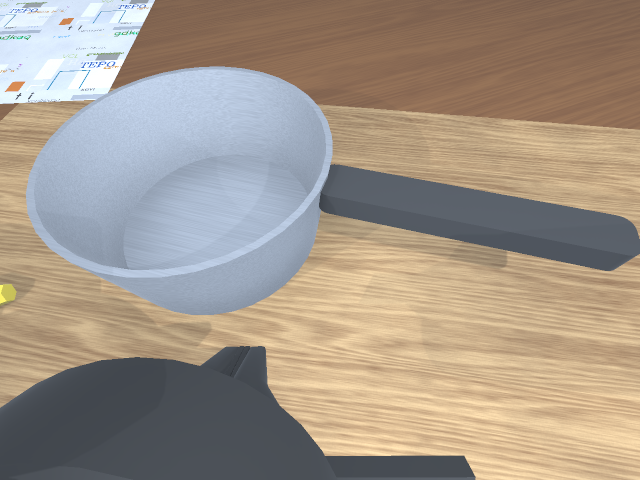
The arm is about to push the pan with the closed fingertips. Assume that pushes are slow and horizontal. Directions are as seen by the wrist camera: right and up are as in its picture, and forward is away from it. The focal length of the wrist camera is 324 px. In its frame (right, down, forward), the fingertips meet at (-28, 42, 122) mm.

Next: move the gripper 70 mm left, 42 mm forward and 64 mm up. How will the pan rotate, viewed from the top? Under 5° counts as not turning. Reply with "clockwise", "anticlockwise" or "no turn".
clockwise

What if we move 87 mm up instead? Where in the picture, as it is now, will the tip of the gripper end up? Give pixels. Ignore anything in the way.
(245, 119)

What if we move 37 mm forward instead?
(262, 324)

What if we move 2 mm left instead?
(240, 350)

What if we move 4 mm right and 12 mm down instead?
(255, 382)

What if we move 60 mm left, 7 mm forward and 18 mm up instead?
(98, 300)

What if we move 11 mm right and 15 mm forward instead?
(278, 338)
